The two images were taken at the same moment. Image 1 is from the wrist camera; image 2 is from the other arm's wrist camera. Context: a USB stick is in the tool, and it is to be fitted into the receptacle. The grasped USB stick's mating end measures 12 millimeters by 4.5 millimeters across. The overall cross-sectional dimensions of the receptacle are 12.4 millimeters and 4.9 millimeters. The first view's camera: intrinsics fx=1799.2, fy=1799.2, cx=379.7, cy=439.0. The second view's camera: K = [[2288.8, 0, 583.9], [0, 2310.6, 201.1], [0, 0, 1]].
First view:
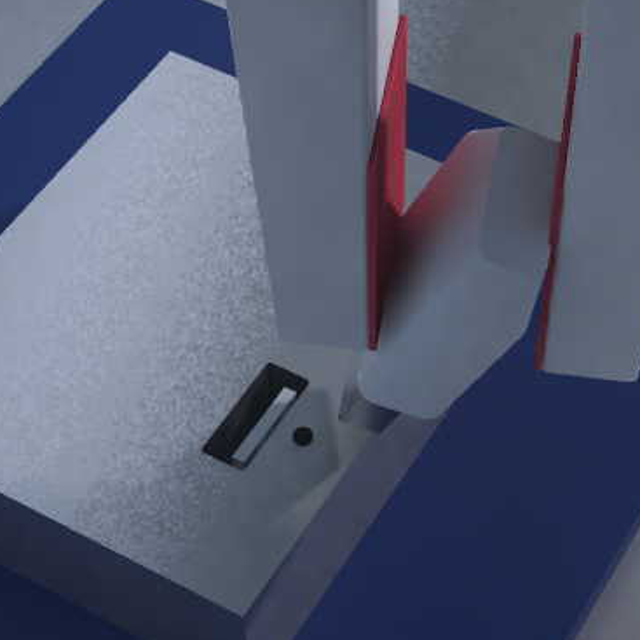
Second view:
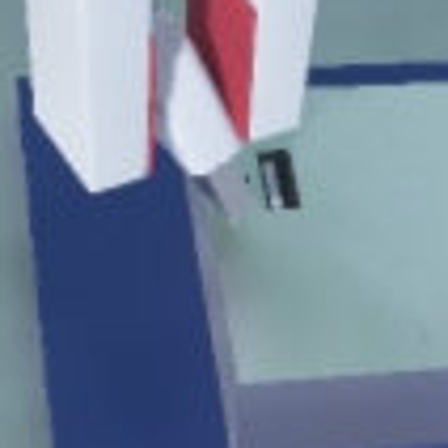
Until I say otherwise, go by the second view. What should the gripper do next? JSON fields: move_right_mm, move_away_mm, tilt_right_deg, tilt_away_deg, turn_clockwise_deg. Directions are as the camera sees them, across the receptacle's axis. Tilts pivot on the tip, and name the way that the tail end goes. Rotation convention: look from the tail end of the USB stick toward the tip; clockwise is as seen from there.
{"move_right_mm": 7.1, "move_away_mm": 8.7, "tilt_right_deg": 24, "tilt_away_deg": 2, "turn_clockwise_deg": 21}
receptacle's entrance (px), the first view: (256, 415)
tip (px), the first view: (370, 371)
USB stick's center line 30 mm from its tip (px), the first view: (489, 237)
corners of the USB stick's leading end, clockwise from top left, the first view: (360, 309), (403, 324), (380, 435), (336, 421)
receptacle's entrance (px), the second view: (278, 179)
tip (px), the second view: (226, 194)
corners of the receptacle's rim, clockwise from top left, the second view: (255, 151), (289, 149), (302, 208), (267, 210)
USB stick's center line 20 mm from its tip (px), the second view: (171, 92)
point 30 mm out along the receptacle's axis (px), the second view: (292, 16)
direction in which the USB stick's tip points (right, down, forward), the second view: [0.26, 0.67, 0.69]
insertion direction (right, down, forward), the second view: [-0.15, 0.73, 0.67]
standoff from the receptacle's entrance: 4.4 mm
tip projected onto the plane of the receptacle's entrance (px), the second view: (225, 217)
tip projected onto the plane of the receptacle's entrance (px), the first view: (370, 399)
